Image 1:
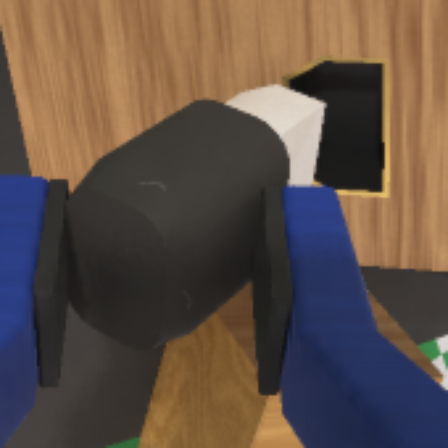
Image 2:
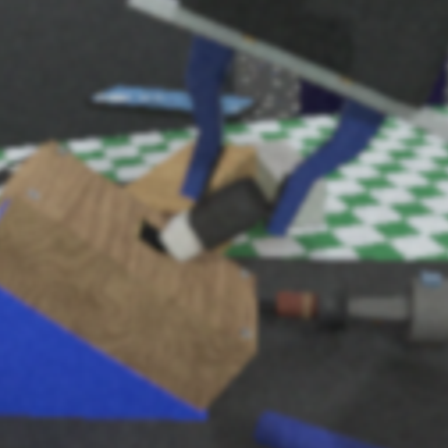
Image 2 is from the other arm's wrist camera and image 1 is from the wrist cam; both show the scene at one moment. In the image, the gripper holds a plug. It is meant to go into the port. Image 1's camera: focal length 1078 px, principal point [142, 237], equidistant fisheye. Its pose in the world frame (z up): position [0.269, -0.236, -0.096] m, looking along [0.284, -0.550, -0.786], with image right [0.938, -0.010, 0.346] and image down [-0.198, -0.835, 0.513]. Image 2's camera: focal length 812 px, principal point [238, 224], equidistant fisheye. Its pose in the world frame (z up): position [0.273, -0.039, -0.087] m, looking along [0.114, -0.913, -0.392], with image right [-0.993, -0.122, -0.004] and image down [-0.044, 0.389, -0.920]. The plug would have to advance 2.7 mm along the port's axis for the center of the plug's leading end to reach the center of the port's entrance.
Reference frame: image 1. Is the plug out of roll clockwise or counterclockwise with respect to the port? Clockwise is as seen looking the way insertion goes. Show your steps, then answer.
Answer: Across its tip, its midline runs from [238, 135] to [315, 167]
Matched to the port, that would run from [238, 142] to [316, 161]
So it's rolled about 9° clockwise
=> Clockwise
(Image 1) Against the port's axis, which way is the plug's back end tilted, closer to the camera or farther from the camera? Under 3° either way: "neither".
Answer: neither
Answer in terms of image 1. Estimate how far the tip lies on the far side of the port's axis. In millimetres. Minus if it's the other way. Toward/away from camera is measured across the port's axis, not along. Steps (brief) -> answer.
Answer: Image 1: tip at [276, 151], port at [337, 127]
Image 2: tip at [176, 241], port at [153, 237]
Let g be the gap along the axis, d the offset away from image 1's camera, and s the offset to the right in image 1
s ≈ -6.9 mm
In image 1 it looks 5.2 mm out along the axis: 0.52 g + 0.85 d + 0.04 s = 5.2
In image 2 it looks 4.0 mm out along the axis: 0.92 g + 0.39 d + 0.05 s = 4.0
Solving: g = 2.7 mm, d = 4.8 mm
=> 4.8
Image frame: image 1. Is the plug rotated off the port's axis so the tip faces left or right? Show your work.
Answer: Tip at [276, 151]
30 mm back along its center line: [142, 249]
If it were straight, that would be at [227, 290]
The difference has a component of 94.9 px left
At about 8.73 px/mm, that's 94.9 / 8.73 = 10.9 mm
Its back end leans asin(10.9 / 30) = 21° that way, so its tip points right
=> Right
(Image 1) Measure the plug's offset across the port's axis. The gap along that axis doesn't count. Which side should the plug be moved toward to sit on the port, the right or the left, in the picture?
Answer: right
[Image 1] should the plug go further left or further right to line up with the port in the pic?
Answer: further right
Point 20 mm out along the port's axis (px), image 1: [314, 212]
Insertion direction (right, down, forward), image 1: [0.28, -0.59, 0.76]
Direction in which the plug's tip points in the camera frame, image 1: [0.60, -0.43, 0.67]
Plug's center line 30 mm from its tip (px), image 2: [244, 203]
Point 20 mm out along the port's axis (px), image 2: [185, 196]
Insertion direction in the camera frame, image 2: [-0.60, 0.74, 0.32]
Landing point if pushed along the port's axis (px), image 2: [172, 246]
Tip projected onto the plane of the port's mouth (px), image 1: [280, 141]
